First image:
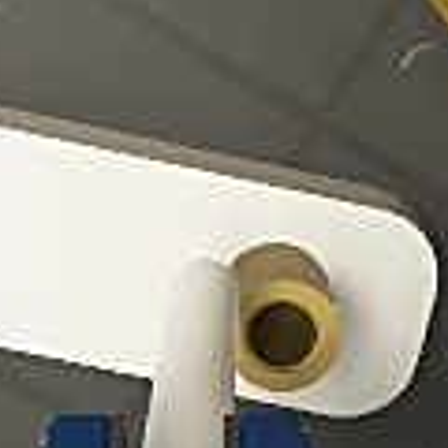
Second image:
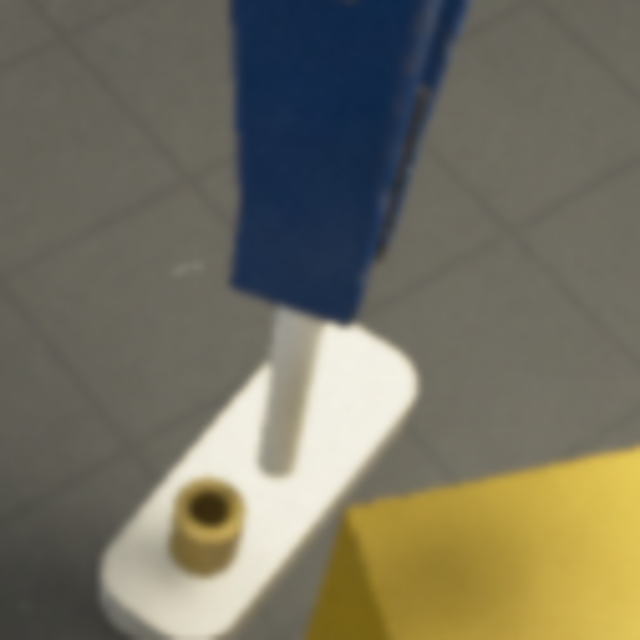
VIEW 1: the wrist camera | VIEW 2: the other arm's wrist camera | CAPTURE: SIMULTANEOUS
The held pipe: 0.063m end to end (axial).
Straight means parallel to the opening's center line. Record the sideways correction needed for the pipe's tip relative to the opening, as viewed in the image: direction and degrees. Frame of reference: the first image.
Left, 4°

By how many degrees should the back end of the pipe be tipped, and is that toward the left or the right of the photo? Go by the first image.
4°, toward the right.

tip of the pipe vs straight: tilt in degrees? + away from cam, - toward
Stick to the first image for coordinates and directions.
-2°

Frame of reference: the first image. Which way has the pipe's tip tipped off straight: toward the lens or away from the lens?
Toward the lens, by 2°.

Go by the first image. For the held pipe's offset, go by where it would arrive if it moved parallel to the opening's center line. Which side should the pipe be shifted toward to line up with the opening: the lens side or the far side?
the far side

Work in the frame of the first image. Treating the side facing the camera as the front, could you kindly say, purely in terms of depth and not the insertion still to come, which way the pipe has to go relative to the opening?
Toward the back
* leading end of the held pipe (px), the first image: [205, 291]
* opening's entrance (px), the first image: [282, 336]
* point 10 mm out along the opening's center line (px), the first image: [288, 367]
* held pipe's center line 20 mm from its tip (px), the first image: [197, 362]
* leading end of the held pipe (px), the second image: [276, 462]
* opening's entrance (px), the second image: [210, 508]
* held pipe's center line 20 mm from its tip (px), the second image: [288, 395]
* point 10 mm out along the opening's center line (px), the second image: [214, 480]
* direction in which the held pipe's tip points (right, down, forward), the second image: [-0.01, 0.50, 0.87]
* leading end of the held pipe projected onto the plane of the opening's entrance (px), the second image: [271, 485]
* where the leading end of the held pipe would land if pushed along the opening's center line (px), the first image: [203, 268]
